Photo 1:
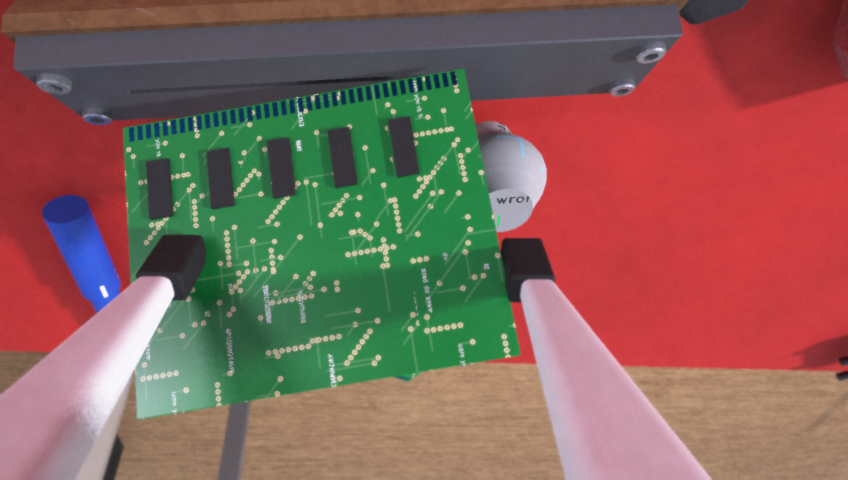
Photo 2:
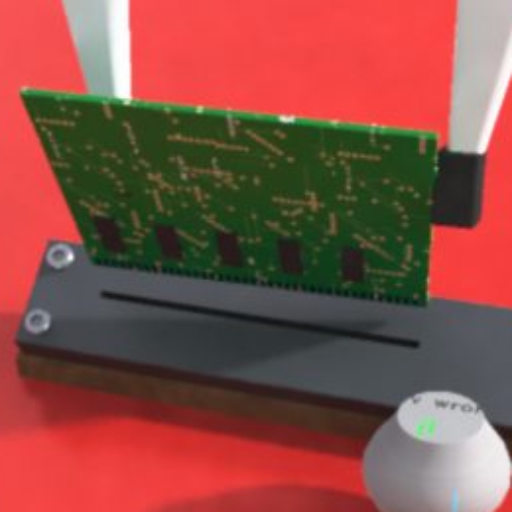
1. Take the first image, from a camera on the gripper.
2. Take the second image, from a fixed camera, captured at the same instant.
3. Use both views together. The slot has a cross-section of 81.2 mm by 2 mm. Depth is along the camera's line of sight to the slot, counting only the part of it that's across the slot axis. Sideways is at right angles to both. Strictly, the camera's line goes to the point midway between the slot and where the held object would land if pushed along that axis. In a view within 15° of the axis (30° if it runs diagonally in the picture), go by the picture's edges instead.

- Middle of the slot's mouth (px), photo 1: (295,83)
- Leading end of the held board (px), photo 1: (293,99)
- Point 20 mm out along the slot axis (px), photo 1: (297,160)
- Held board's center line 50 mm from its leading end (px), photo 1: (319,310)
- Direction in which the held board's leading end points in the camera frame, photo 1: [-0.16, -0.96, 0.22]
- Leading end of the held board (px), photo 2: (256,283)
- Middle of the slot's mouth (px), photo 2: (254,318)
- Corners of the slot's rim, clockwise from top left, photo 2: (106,291), (414,340), (412,347), (103,298)
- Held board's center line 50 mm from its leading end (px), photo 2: (233,161)
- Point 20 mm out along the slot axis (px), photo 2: (237,279)
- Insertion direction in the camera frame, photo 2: [0.19, 0.31, 0.93]
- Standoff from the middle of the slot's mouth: 7 mm
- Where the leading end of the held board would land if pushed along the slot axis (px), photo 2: (262,297)
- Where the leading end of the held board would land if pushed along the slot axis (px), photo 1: (293,71)
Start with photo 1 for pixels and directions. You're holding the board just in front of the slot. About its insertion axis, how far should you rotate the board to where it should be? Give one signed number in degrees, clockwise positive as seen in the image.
+4°
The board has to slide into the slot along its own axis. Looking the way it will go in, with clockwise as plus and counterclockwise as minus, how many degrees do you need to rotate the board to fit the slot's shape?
+4°
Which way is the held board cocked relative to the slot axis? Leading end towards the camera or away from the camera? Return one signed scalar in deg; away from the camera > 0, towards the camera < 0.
3
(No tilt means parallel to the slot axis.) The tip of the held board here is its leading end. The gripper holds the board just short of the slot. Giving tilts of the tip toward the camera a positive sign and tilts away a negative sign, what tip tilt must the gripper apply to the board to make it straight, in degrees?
+3°
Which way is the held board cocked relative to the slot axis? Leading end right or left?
Left
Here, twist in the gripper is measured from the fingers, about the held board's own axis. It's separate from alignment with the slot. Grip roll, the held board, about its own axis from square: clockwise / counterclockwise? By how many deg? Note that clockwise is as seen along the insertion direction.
Counterclockwise, 4°
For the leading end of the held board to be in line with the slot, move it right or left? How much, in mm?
Right, 1 mm
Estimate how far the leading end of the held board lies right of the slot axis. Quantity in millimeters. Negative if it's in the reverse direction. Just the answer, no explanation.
-1
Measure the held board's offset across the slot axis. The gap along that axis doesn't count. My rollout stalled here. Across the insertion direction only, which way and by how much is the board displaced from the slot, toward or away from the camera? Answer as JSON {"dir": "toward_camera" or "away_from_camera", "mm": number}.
{"dir": "toward_camera", "mm": 6}
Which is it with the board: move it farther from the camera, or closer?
Move it farther from the camera, 6 mm.
